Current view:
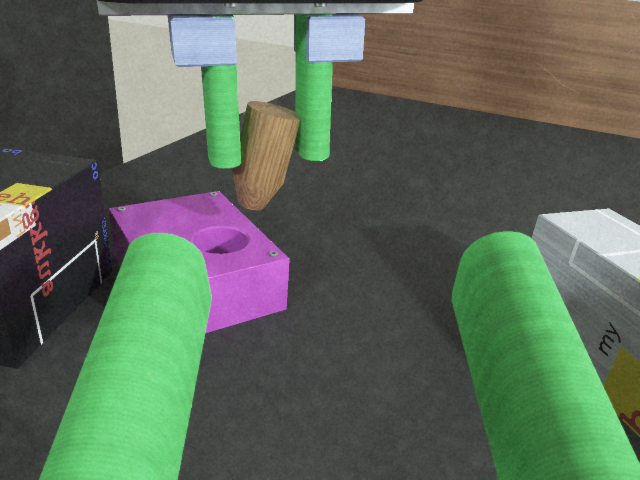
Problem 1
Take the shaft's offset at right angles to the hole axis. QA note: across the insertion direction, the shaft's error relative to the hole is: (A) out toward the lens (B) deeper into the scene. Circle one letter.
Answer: B

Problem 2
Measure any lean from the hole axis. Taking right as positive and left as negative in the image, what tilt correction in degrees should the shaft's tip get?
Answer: 12°

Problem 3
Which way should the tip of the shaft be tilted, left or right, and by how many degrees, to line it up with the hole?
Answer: Right, 12 degrees

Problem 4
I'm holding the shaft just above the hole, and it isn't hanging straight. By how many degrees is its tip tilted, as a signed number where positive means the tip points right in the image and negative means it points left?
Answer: -12°

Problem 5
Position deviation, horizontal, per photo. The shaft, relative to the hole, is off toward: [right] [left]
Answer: Right
